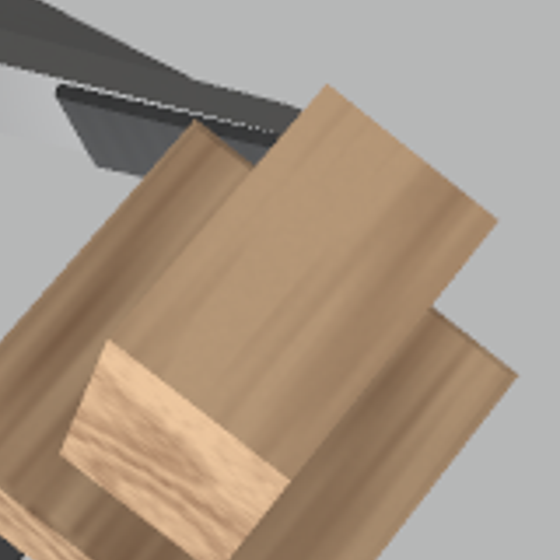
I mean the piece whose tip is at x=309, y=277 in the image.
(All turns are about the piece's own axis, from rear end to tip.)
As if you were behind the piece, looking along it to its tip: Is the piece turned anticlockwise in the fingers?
yes
